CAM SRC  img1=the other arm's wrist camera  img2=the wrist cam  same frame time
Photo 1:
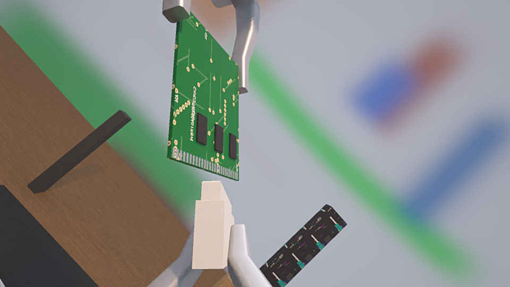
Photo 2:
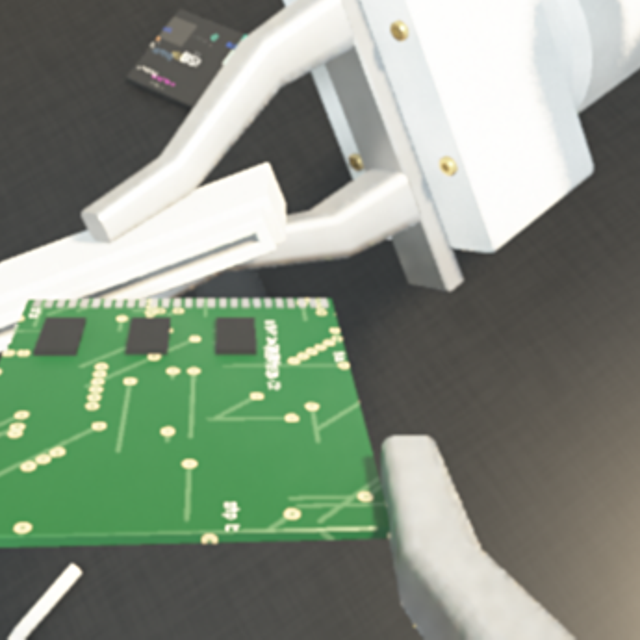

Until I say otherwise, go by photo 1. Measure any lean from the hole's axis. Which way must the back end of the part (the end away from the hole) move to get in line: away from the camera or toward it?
Away from the camera
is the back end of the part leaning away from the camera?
no
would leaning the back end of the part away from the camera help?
yes
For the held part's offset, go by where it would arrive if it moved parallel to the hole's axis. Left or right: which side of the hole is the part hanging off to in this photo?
left
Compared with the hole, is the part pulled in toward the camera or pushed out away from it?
Pulled in
